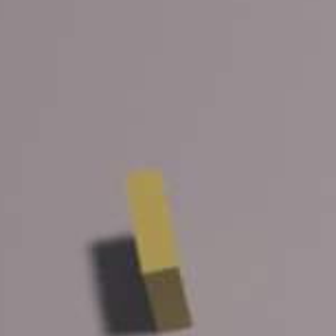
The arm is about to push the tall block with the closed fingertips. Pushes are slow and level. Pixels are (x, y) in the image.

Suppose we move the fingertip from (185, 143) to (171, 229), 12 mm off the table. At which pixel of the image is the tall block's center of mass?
(159, 252)

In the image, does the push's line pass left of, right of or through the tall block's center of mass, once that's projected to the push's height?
Through it

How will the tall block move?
It slides along with almost no turn.
